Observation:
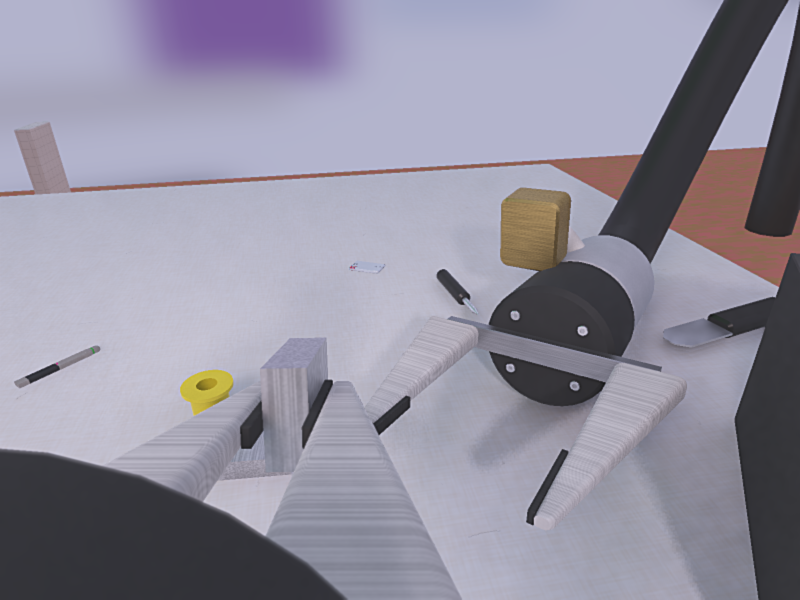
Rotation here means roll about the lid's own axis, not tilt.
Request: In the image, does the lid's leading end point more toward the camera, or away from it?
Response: Away
